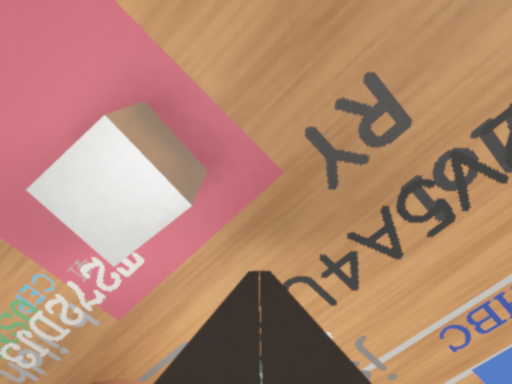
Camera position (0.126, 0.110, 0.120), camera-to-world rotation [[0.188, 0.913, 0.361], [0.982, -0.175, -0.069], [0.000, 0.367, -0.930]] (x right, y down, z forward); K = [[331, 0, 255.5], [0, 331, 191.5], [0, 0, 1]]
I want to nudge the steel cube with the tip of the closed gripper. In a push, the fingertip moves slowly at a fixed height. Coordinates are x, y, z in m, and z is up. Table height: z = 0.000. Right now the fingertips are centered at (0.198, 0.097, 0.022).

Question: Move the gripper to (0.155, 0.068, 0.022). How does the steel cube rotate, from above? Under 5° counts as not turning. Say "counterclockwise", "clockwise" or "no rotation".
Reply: counterclockwise

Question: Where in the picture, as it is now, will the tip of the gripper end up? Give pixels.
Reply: (143, 187)

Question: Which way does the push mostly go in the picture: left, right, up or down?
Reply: left

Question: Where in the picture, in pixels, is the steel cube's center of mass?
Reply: (130, 178)

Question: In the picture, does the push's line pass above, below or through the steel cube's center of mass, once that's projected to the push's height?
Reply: Above it
